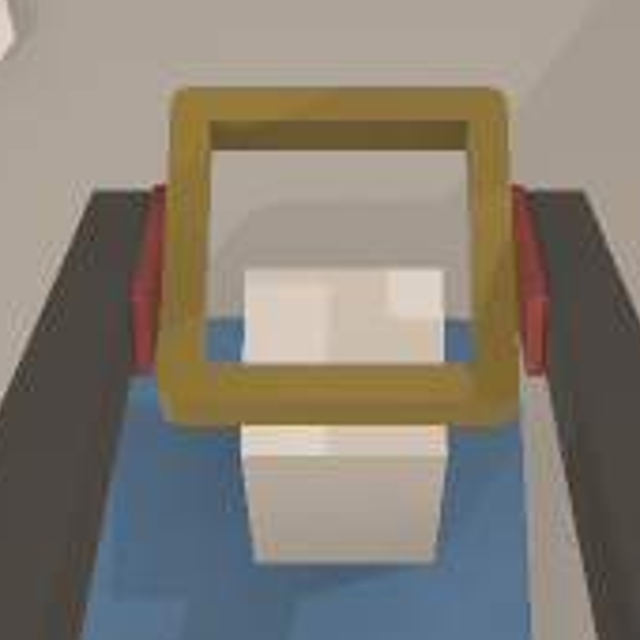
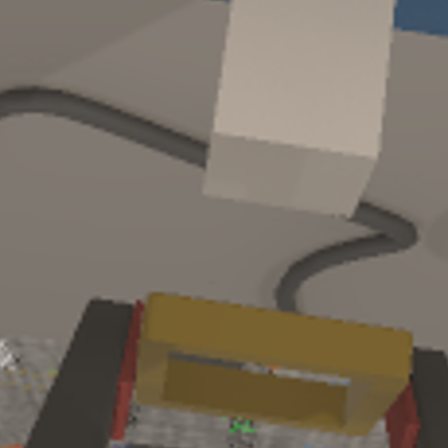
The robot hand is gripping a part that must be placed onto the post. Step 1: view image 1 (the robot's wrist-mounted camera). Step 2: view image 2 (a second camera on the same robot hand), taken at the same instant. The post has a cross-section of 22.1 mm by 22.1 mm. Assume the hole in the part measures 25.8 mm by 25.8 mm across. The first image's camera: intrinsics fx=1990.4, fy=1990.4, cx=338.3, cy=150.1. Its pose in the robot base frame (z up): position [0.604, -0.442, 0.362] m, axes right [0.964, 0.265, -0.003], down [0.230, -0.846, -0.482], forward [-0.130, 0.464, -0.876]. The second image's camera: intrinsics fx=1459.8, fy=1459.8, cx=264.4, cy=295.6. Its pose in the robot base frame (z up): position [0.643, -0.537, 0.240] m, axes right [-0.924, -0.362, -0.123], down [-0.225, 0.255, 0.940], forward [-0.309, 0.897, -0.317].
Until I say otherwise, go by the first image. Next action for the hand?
It's lined up and straight, so guide it straight on.
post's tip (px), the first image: (343, 359)
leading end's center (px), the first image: (338, 265)
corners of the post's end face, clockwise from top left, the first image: (245, 268), (442, 268), (447, 455), (240, 455)
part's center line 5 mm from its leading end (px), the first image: (338, 243)
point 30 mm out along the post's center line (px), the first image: (343, 238)
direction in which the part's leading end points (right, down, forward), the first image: [0.00, 0.48, 0.88]
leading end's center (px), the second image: (267, 347)
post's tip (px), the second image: (285, 177)
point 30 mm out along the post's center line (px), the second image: (259, 384)
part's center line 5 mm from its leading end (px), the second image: (263, 383)
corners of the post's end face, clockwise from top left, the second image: (212, 132), (378, 158), (351, 217), (202, 194)
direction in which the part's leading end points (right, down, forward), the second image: [0.13, -0.94, 0.32]
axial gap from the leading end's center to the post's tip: 24.9 mm
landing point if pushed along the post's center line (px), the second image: (289, 176)
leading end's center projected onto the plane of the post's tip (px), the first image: (339, 363)
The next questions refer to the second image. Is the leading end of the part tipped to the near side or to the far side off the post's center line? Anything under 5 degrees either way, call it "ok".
ok
